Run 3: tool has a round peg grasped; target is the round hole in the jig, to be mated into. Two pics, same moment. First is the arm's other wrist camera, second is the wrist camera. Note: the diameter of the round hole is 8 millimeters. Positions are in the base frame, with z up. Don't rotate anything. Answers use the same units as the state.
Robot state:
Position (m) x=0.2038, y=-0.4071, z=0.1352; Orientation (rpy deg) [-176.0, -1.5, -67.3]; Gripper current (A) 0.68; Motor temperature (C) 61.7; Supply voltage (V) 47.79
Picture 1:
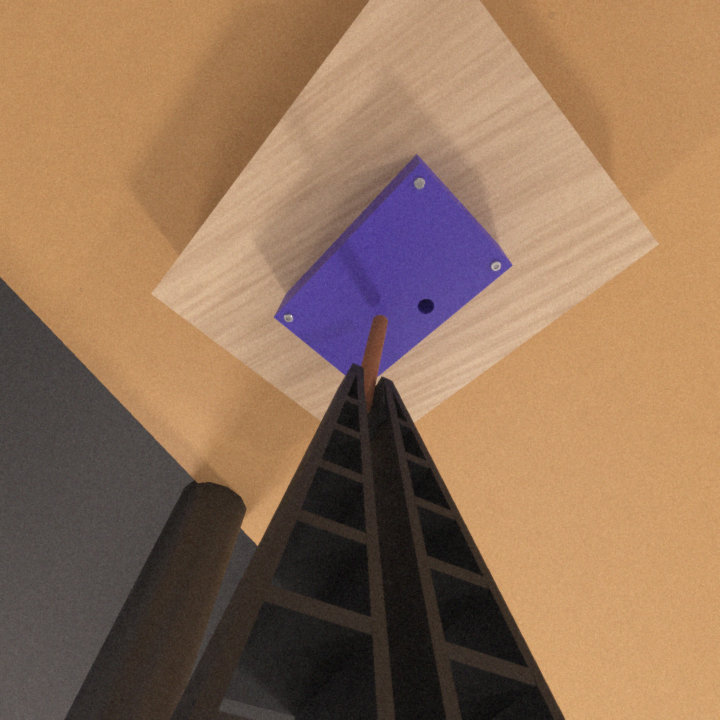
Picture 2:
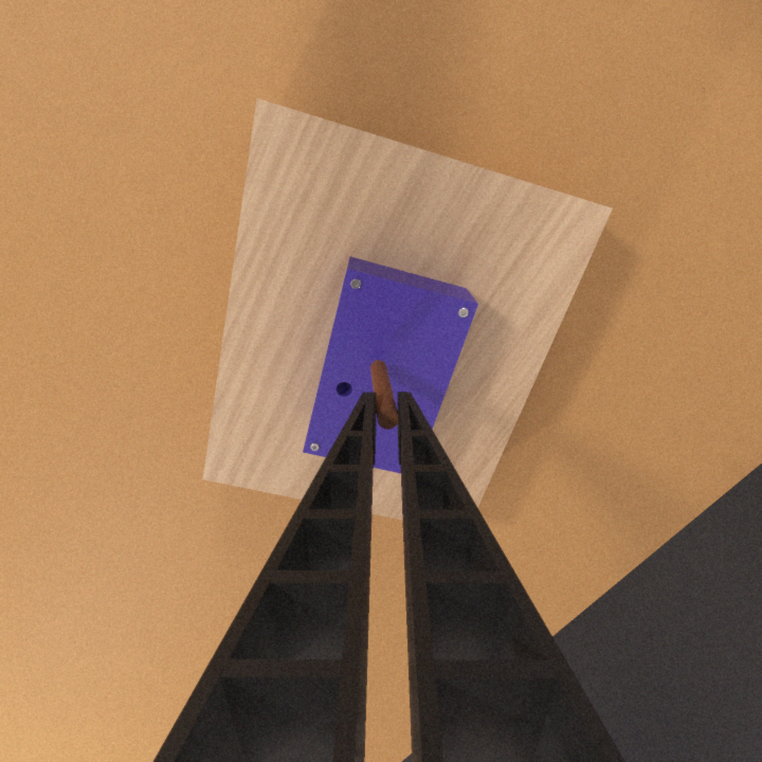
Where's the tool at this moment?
x=0.2038, y=-0.4071, z=0.1352
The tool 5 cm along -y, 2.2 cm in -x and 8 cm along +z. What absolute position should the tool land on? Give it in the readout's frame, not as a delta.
x=0.1818, y=-0.4571, z=0.2152
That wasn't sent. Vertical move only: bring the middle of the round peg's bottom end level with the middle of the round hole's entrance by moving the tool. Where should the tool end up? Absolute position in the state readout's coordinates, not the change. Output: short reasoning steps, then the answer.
Now at x=0.2038, y=-0.4071, z=0.1352
Move by x=0.0000, y=0.0000, z=-0.0076
x: 0.2038 + 0.0000 = 0.2038
y: -0.4071 + 0.0000 = -0.4071
z: 0.1352 - 0.0076 = 0.1276
=> x=0.2038, y=-0.4071, z=0.1276
